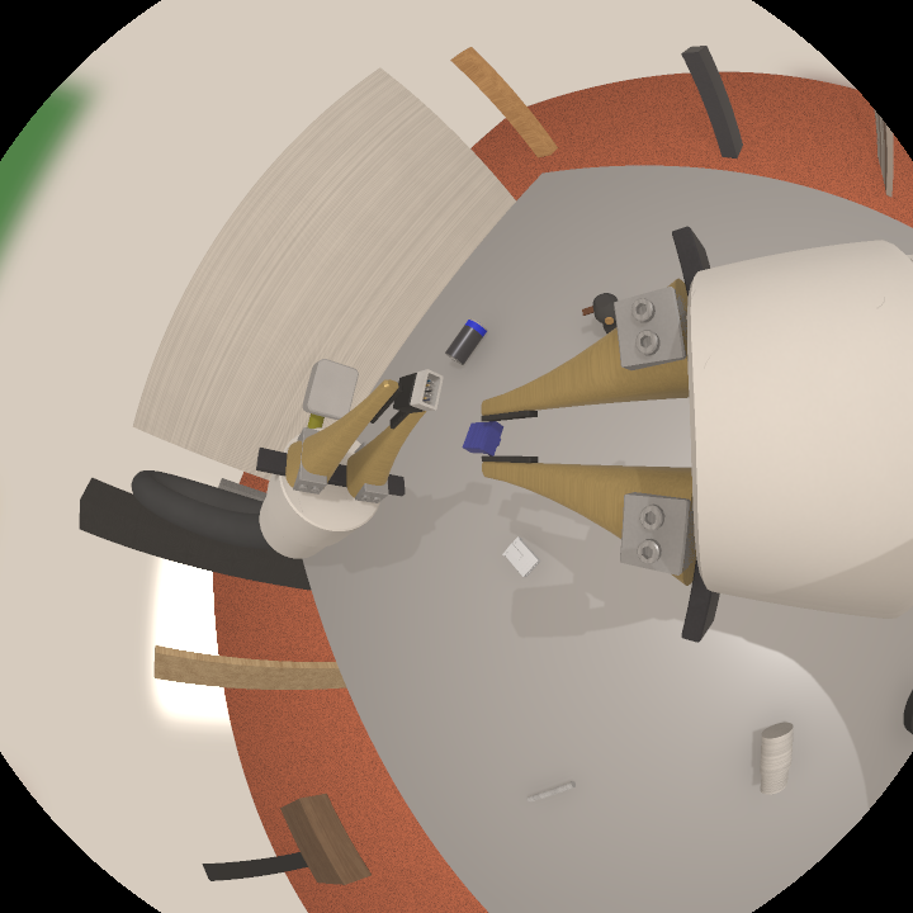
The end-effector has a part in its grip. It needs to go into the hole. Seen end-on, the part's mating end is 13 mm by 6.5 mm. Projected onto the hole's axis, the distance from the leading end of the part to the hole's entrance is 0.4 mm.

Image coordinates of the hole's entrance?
(431, 389)

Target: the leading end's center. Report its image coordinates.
(471, 437)

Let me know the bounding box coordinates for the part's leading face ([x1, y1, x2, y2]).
[461, 422, 480, 453]

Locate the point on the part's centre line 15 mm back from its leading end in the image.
(493, 437)

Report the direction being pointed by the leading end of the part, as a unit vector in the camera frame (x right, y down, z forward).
[-0.62, -0.04, 0.79]

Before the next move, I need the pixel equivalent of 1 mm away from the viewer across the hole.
1.9

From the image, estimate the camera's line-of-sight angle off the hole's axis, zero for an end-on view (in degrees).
37°

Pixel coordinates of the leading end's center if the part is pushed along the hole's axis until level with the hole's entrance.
(470, 437)

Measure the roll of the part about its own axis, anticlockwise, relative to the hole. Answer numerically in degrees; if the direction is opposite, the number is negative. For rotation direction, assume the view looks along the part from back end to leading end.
-11

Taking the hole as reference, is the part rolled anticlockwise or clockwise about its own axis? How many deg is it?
Clockwise, 11°

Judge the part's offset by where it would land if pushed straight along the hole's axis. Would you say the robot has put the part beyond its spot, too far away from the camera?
Yes

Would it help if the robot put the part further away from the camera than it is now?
No

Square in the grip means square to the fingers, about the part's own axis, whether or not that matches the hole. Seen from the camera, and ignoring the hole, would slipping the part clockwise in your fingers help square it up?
No

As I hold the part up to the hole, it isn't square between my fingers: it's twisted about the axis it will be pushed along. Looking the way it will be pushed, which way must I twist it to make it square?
Counterclockwise

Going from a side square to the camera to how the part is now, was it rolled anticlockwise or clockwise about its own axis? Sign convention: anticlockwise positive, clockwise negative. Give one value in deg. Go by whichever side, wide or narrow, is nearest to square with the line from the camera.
-25

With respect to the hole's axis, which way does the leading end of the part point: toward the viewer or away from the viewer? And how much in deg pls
Away, 2°
